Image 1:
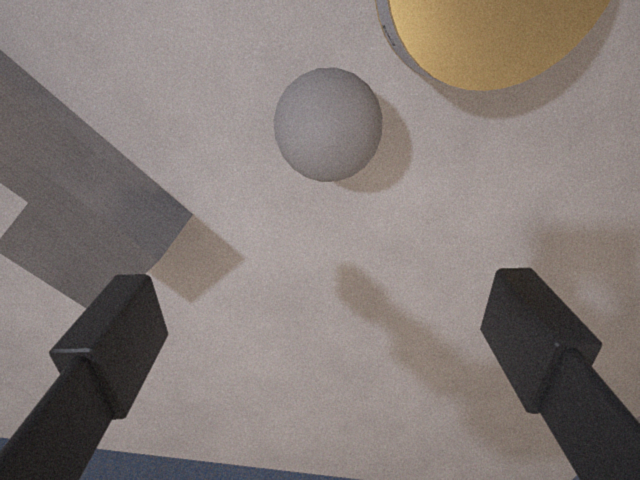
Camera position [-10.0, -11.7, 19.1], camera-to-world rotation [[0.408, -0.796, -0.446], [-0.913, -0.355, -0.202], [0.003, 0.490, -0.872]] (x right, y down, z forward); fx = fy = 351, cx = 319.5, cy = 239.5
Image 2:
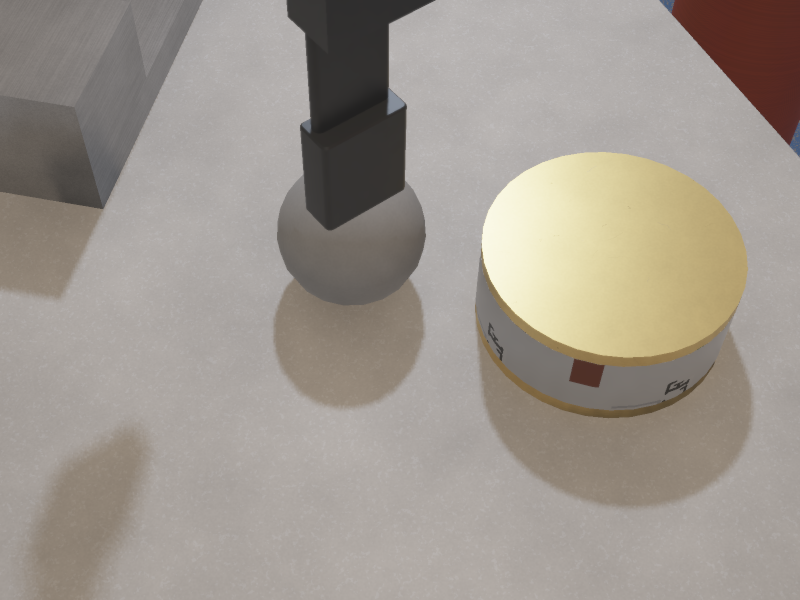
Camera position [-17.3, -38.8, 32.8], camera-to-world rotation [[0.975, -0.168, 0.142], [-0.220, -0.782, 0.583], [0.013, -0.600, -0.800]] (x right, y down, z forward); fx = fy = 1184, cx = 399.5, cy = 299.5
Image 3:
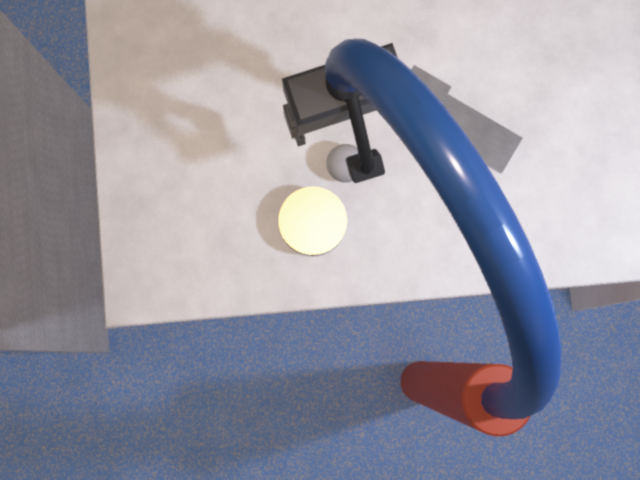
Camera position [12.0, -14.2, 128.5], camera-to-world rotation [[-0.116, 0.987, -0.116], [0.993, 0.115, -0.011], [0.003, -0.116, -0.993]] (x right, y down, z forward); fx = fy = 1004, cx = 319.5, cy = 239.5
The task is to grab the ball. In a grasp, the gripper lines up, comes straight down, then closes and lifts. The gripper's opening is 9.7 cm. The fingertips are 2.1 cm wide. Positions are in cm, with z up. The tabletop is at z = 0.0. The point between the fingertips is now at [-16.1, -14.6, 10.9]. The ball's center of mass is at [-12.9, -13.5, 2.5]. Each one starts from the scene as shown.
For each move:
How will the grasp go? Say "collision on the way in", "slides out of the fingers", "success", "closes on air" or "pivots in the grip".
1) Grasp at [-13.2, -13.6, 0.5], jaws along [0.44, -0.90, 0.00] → success
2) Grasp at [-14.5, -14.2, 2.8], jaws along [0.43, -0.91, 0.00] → success
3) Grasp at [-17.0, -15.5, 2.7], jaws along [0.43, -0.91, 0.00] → closes on air
